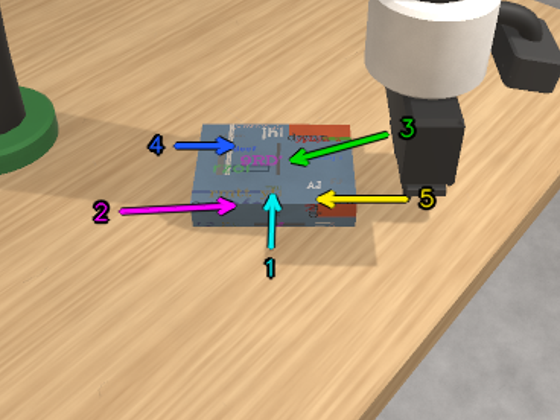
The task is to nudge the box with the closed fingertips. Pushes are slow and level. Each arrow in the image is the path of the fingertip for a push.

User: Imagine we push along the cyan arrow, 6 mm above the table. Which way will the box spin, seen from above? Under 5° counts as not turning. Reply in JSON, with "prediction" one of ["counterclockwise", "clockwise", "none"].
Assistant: {"prediction": "none"}
